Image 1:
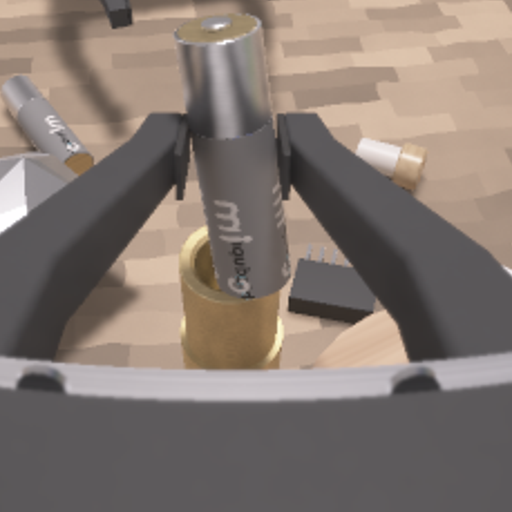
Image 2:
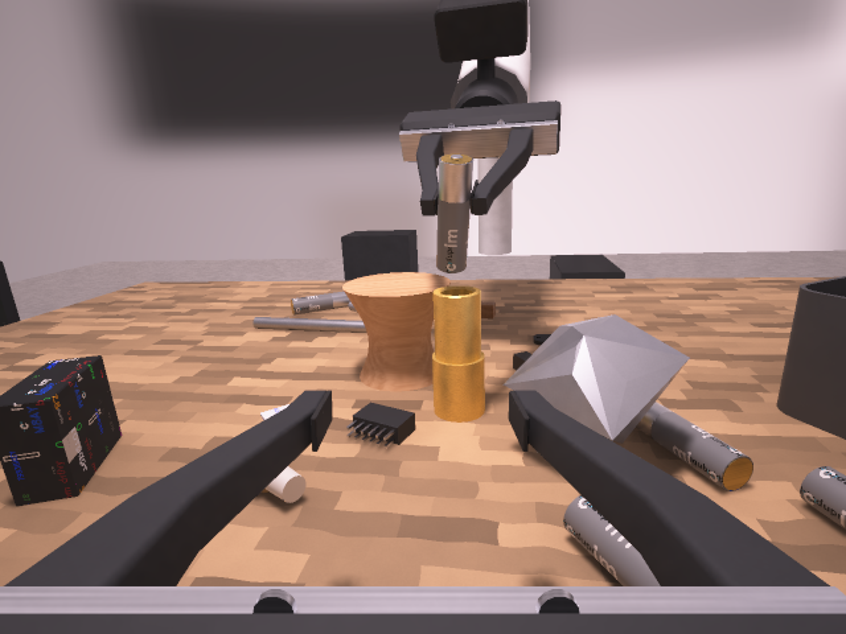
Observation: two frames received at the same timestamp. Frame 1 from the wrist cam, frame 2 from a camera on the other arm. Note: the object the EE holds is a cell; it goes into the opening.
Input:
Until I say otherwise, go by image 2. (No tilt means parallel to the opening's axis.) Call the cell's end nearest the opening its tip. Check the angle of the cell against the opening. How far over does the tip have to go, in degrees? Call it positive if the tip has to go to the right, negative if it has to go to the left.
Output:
+3.7°

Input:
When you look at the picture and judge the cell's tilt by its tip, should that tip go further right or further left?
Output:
The tip should go further right.

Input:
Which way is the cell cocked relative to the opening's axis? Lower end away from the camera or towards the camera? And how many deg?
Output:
Away, 18.4°

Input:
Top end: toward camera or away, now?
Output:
toward

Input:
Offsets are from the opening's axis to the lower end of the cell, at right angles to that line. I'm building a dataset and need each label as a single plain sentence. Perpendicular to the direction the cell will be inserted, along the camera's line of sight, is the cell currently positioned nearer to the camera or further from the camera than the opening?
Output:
It is positioned further from the camera.

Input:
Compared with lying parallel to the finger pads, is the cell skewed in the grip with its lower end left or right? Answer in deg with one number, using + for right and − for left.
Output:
-7.3
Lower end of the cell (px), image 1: (253, 275)
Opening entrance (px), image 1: (230, 259)
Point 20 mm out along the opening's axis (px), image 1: (230, 214)
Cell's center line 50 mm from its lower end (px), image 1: (226, 93)
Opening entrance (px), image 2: (456, 290)
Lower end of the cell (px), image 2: (451, 266)
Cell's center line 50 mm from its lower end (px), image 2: (455, 186)
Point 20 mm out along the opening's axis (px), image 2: (456, 257)
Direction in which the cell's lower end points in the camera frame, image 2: [-0.01, 0.82, 0.58]
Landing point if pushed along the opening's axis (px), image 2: (451, 285)
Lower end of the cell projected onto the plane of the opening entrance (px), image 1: (253, 300)

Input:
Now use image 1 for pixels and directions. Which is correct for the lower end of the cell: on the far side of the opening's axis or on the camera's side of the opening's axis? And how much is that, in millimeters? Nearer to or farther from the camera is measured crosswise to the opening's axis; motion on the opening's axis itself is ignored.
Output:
Camera's side, 13.3 mm

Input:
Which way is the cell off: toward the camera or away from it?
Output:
Toward the camera, 13.3 mm.
